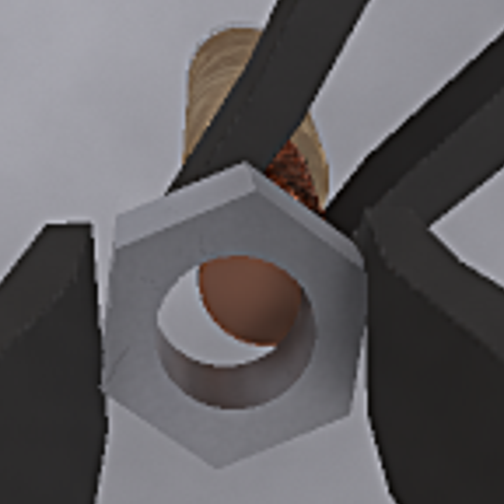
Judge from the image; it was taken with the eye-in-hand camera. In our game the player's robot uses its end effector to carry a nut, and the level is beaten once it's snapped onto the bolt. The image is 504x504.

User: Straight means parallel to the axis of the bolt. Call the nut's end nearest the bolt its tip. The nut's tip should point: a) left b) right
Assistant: b
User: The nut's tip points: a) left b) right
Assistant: a
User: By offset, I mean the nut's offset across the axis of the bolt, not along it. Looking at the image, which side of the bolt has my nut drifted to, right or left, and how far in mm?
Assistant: Left, 4.8 mm
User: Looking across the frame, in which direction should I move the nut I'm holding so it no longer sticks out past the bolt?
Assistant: To the right.
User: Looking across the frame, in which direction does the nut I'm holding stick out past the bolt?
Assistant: To the left.
